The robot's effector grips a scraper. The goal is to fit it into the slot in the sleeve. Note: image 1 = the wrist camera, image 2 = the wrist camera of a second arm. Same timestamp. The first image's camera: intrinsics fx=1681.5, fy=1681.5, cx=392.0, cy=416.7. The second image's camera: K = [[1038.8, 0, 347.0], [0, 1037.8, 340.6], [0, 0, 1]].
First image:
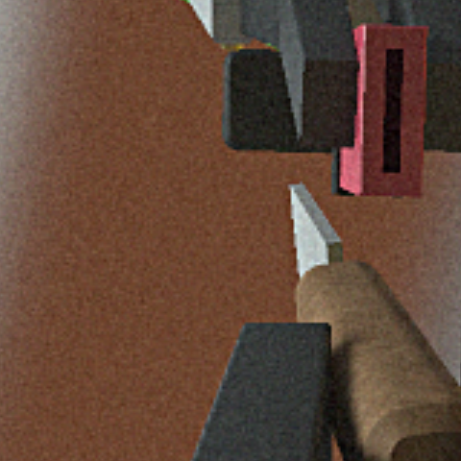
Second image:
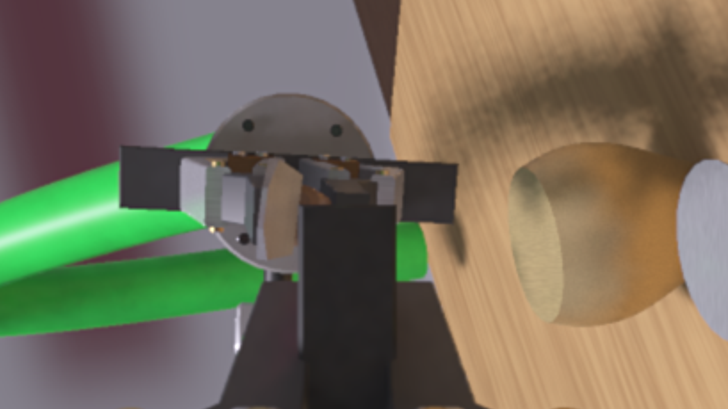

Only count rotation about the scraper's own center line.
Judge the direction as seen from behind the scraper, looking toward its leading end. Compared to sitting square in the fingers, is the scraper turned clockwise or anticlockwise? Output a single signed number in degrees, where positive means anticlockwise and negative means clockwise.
5
